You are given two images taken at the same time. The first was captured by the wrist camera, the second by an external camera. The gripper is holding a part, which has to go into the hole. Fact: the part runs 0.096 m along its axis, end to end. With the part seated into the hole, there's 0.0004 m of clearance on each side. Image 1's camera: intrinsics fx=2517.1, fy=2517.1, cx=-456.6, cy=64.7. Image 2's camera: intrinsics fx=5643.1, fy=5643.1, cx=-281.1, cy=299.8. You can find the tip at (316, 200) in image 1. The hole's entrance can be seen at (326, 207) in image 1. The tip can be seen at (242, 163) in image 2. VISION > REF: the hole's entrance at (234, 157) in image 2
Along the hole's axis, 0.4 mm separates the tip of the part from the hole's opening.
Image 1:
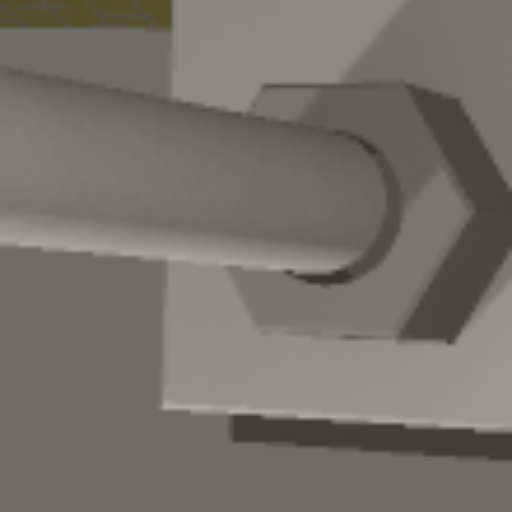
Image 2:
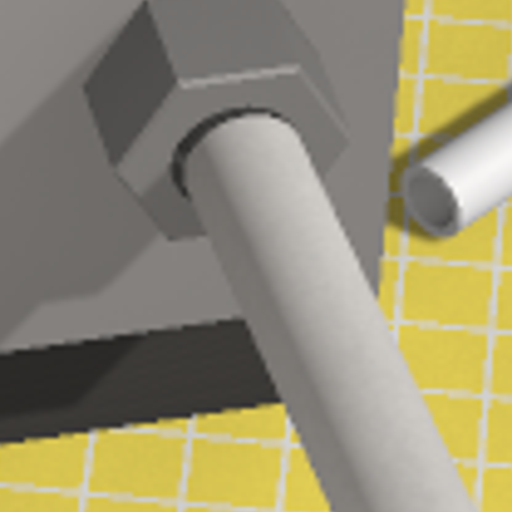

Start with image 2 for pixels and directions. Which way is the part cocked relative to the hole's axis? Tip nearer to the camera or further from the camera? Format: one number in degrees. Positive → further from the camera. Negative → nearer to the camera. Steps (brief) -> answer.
If it were straight, the part would be seen about 45° from end-on
It's seen about 44° from end-on
Its rear end leans 45 - 44 = 1° nearer to the camera, so its tip points further from the camera
Answer: 1
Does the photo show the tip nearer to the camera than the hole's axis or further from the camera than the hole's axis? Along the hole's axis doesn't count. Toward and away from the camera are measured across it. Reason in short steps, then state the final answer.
Image 2: tip at (242, 163), hole at (234, 157)
Image 1: tip at (316, 200), hole at (326, 207)
Let g be the gap along the axis, d the offset away from image 2's camera, and s the offset to the right in image 2
s ≈ 0.4 mm
In image 2 it looks 0.7 mm out along the axis: 0.7 g + 0.71 d = 0.7
In image 1 it looks -0.3 mm across the axis (down is positive): -0.88 d + 0.48 s = -0.3
Solving: g = 0.4 mm, d = 0.6 mm
Answer: Further
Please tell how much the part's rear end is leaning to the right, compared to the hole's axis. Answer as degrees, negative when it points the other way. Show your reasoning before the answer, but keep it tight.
Tip at (242, 163)
30 mm back along its center line: (355, 407)
If it were straight, that would be at (341, 414)
The difference has a component of 15.8 px to the right
At about 12.89 px/mm, that's 15.8 / 12.89 = 1.2 mm
Its rear end leans asin(1.2 / 30) = 2° that way, so its tip points to the left
Answer: 2
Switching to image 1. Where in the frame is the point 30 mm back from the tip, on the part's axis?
(102, 170)
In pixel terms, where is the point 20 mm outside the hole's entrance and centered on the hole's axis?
(202, 183)
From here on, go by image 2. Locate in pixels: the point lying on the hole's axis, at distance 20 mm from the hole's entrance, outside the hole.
(299, 322)
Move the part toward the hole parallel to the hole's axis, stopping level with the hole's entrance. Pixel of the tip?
(241, 160)
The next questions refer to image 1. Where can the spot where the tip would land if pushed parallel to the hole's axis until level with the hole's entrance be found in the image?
(318, 201)
